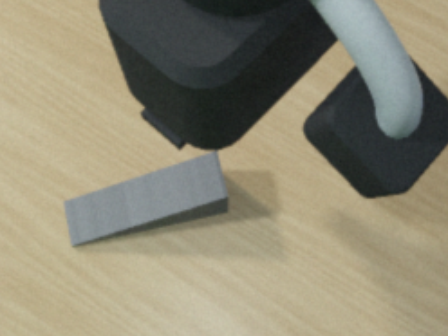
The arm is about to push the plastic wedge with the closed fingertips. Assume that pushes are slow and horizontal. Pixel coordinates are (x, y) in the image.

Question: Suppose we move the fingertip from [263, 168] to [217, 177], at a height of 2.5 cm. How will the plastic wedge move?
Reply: It slides along with almost no turn.
